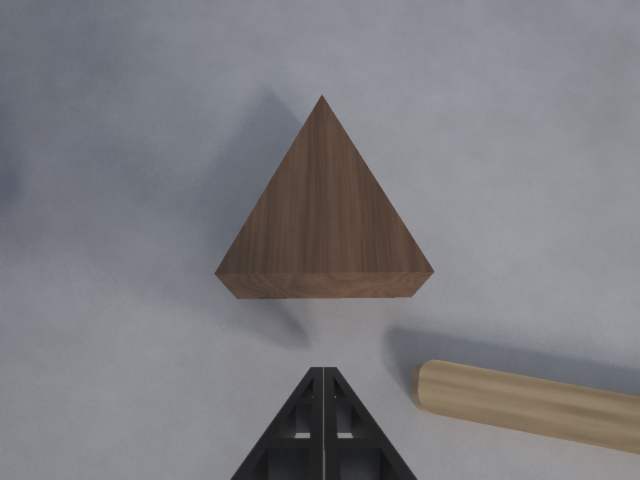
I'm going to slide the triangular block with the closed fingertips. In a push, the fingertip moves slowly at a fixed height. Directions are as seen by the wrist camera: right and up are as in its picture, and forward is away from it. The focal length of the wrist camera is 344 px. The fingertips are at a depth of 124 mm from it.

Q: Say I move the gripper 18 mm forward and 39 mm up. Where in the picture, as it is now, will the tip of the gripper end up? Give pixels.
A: (324, 261)

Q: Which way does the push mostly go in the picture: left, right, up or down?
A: up

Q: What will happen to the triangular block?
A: It slides along with almost no turn.
